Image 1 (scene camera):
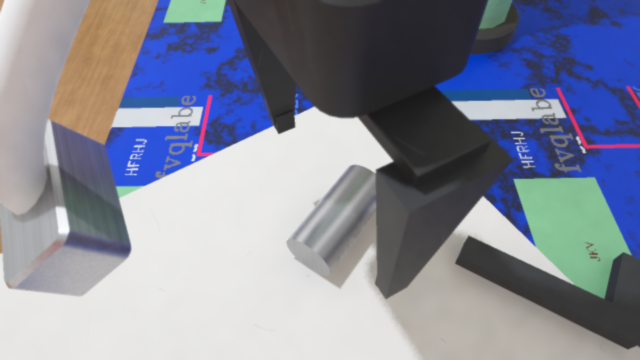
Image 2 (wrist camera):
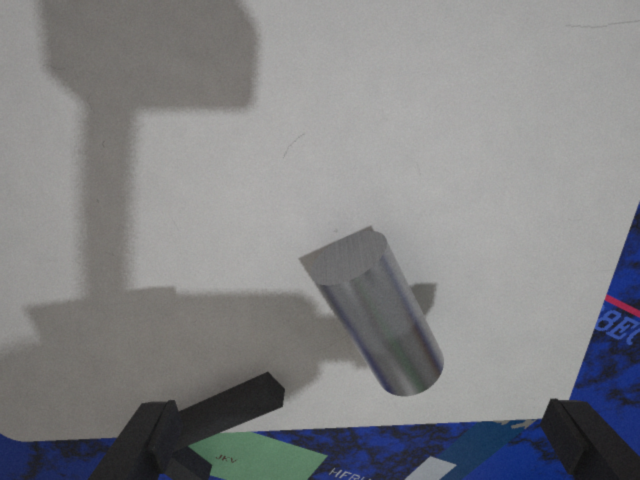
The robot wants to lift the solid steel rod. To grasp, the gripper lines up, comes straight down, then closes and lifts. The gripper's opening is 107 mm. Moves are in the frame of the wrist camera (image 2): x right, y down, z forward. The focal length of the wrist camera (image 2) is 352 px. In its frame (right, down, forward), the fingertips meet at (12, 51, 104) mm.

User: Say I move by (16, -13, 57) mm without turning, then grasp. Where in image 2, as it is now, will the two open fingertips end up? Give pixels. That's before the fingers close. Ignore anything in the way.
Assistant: (264, 322) and (499, 320)

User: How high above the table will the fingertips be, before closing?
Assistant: 21 mm

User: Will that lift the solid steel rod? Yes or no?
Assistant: No

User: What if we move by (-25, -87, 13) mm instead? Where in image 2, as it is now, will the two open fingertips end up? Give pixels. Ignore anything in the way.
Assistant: (121, 135) and (442, 127)

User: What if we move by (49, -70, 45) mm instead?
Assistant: (337, 195) and (594, 190)

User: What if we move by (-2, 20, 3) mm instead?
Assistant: (175, 471) and (529, 472)
